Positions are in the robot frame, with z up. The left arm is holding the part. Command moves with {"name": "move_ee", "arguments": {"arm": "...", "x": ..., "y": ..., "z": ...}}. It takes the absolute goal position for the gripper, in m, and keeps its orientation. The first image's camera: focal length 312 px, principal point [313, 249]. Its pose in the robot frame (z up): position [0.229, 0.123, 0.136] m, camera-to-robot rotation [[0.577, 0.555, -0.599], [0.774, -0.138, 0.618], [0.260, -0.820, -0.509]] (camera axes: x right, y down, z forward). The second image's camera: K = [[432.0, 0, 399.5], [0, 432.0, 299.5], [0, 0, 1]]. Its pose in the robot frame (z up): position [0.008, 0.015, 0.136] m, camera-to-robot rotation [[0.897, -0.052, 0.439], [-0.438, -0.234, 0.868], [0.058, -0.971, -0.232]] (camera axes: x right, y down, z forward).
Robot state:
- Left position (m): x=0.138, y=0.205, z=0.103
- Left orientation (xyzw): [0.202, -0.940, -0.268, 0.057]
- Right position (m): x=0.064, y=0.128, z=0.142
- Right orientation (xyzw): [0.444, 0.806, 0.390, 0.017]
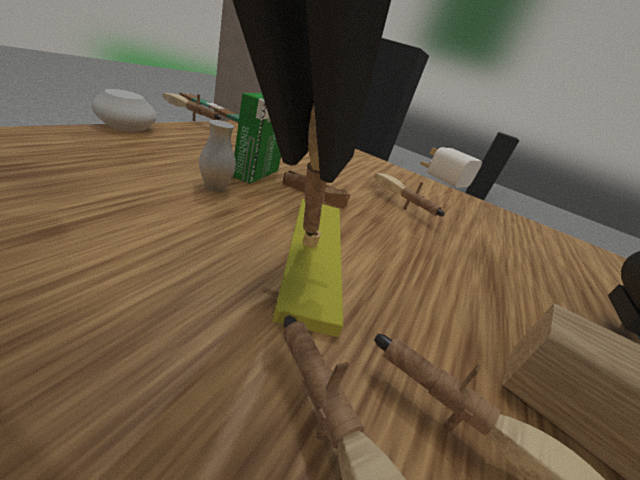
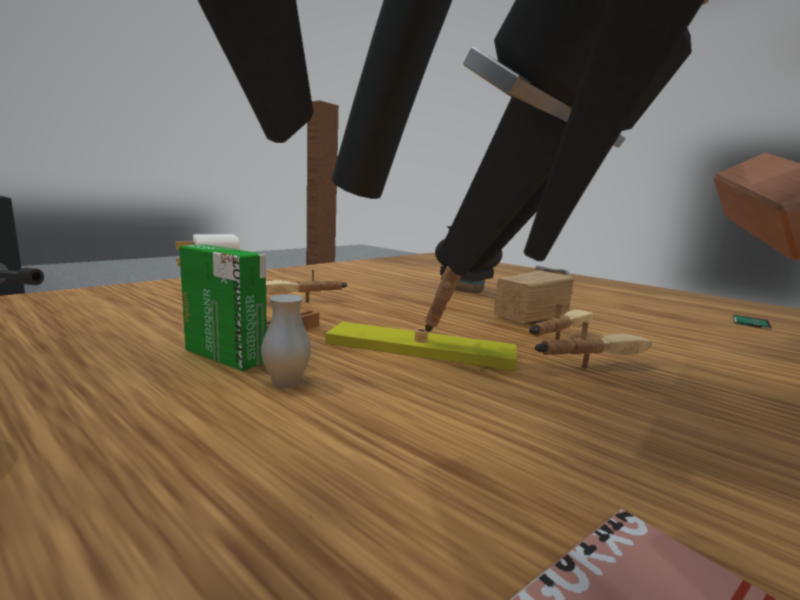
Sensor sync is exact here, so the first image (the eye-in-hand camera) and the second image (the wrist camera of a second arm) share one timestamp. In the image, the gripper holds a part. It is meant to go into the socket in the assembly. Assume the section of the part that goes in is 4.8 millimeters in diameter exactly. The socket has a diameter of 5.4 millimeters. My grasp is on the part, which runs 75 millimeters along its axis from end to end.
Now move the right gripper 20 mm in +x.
{"name": "move_ee", "arguments": {"arm": "right", "x": 0.084, "y": 0.128, "z": 0.142}}

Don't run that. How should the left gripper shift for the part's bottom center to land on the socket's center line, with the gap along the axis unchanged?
{"name": "move_ee", "arguments": {"arm": "left", "x": 0.136, "y": 0.208, "z": 0.103}}
